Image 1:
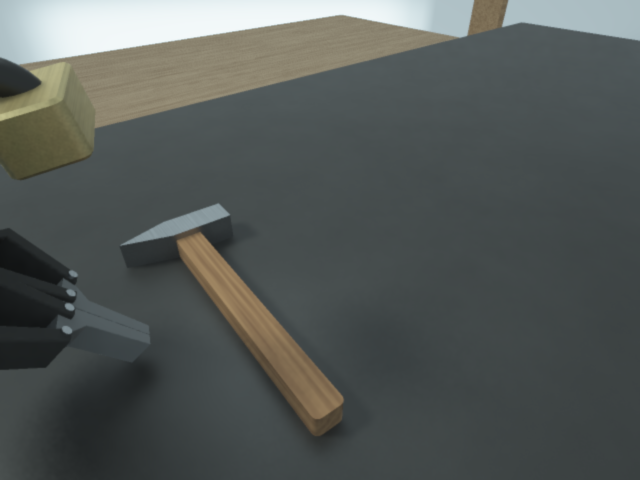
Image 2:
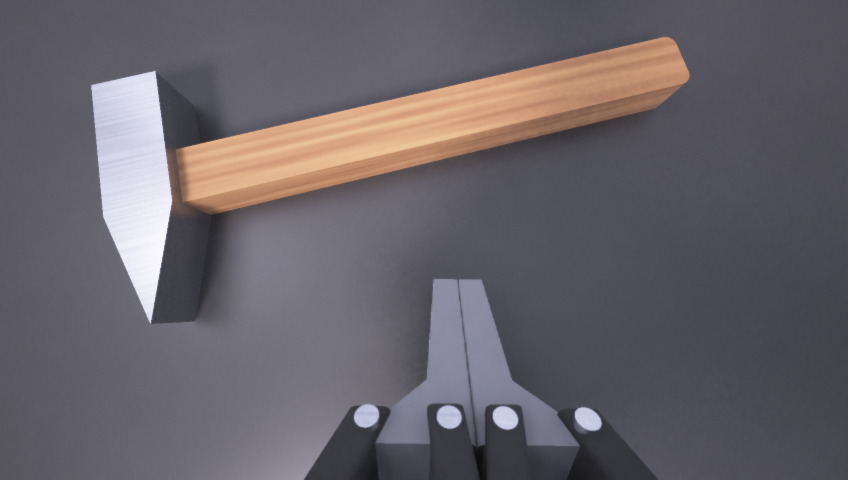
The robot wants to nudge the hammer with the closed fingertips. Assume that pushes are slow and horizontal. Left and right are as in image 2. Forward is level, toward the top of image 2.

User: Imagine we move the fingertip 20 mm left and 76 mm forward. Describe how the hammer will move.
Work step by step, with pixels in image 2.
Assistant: The push goes from (456, 300) to (393, 77).
In image 2, it goes mostly up.
The center of mass is at (194, 173). Projected to the push's height, it's at (189, 170).
The push's line passes right of the center of mass.
Pushing up, right of the center of mass, turns it counterclockwise.
Answer: It slides, and turns counterclockwise by about 25° (seen from above).
